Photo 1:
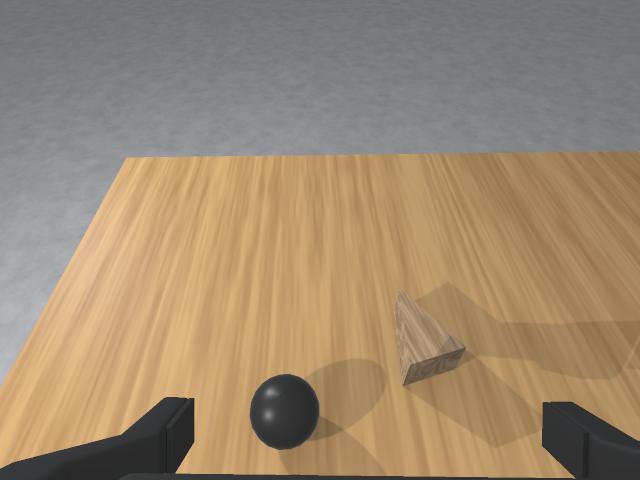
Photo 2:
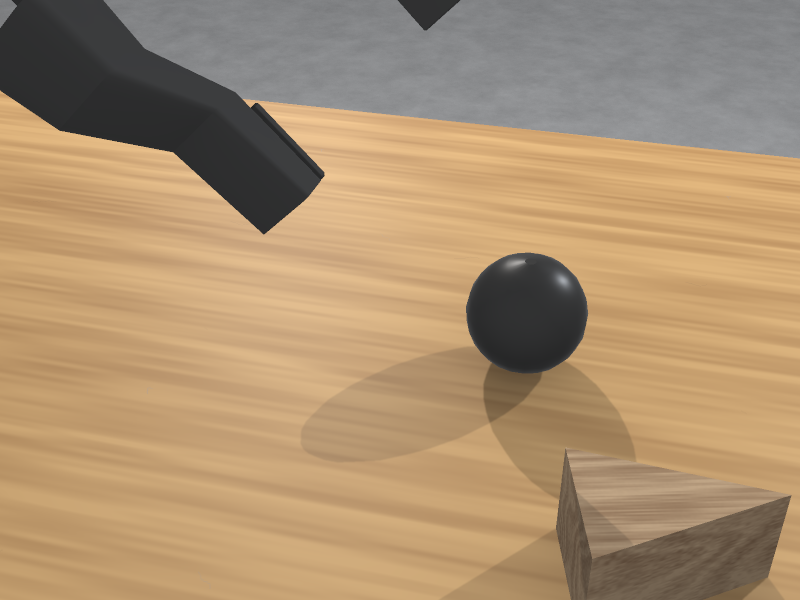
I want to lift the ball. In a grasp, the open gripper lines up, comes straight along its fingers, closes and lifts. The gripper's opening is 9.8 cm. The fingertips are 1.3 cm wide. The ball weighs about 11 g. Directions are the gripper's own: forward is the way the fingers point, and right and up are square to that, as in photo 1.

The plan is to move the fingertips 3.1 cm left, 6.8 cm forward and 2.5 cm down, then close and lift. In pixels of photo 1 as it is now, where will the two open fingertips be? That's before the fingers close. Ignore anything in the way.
[174, 403] and [388, 406]

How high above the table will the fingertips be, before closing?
2.2 cm

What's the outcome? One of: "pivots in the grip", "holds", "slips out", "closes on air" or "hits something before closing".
holds

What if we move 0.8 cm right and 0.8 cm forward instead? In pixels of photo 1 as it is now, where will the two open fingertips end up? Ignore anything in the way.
[229, 406] and [554, 409]

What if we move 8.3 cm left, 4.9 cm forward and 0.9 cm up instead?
[31, 339] and [270, 341]
